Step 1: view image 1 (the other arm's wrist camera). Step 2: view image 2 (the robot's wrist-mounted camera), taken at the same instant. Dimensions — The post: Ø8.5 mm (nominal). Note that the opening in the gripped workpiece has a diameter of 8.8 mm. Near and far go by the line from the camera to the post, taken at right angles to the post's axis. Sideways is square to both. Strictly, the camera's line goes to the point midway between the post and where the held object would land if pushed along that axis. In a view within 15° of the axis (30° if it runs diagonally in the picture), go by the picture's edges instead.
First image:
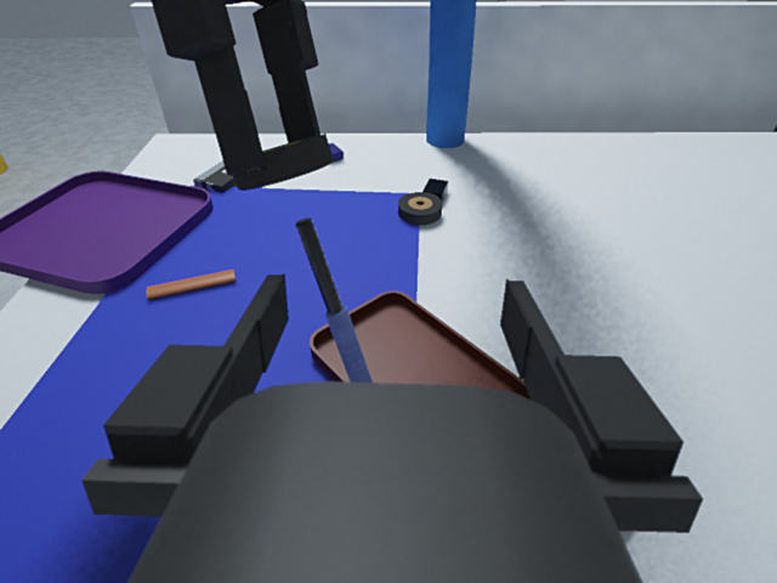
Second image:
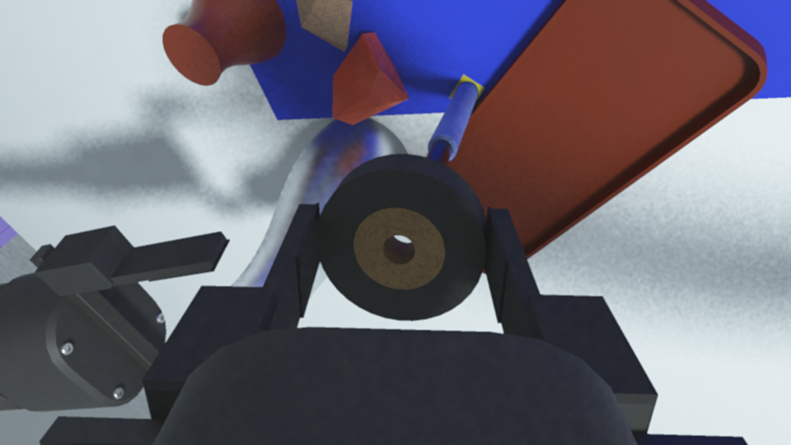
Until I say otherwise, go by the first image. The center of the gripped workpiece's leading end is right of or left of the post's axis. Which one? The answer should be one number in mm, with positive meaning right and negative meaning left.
0
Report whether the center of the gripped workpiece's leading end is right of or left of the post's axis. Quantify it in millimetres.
0 mm
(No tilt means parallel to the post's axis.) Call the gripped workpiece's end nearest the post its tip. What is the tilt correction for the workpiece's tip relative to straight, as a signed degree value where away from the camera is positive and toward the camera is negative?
+2°
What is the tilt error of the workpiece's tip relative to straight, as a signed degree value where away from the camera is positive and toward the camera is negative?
-2°
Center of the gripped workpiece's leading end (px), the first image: (286, 175)
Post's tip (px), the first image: (303, 220)
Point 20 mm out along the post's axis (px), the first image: (288, 180)
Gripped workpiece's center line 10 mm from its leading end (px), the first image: (279, 153)
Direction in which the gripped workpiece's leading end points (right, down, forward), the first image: [0.26, 0.89, 0.37]
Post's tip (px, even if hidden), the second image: (419, 198)
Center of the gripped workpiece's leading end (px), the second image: (406, 228)
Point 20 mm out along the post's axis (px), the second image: (407, 225)
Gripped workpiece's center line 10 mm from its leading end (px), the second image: (400, 245)
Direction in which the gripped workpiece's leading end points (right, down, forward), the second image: [0.18, -0.43, 0.88]
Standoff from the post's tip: 22 mm
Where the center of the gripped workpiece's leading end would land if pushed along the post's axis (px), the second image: (419, 198)
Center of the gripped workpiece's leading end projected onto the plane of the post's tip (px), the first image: (303, 220)
